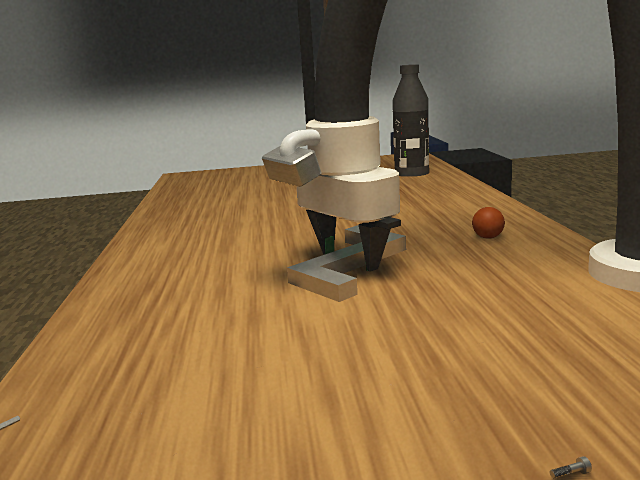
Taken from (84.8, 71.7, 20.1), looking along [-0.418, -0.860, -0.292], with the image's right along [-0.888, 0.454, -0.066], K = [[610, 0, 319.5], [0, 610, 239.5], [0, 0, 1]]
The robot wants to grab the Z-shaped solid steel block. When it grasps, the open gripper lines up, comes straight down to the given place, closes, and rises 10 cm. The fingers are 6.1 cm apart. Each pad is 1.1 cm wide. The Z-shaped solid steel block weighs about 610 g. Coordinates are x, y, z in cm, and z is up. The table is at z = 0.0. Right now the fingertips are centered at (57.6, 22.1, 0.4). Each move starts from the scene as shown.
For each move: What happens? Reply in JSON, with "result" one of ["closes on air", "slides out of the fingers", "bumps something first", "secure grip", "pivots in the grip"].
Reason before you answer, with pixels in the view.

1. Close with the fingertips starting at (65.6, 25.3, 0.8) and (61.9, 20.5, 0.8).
Open fingertips: (288, 286) and (302, 262)
Their height above the table: 0.8 cm
Way in: clear.
The fingers overlap it by 0.7 cm from their tips.
They meet a corner or a slope.
That's too steep for friction to hold.
Answer: {"result": "slides out of the fingers"}

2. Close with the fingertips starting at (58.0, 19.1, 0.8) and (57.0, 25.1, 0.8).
Open fingertips: (331, 251) and (371, 265)
Their height above the table: 0.8 cm
Way in: clear.
The fingers overlap it by 0.8 cm from their tips.
Width at the pads: 2.1 cm
Once gripped, the pads press on it about 5° from head-on.
Weight: about 610 g
Center of mass: (350, 258), 0.0 cm horizontally from the middle of where it's gripped
The pads can hold that.
Answer: {"result": "secure grip"}

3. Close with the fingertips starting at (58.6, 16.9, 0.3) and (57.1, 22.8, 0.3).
Open fingertips: (316, 251) and (357, 263)
Their height above the table: 0.3 cm
Way in: a finger hits the Z-shaped solid steel block at (361, 250).
Answer: {"result": "bumps something first"}
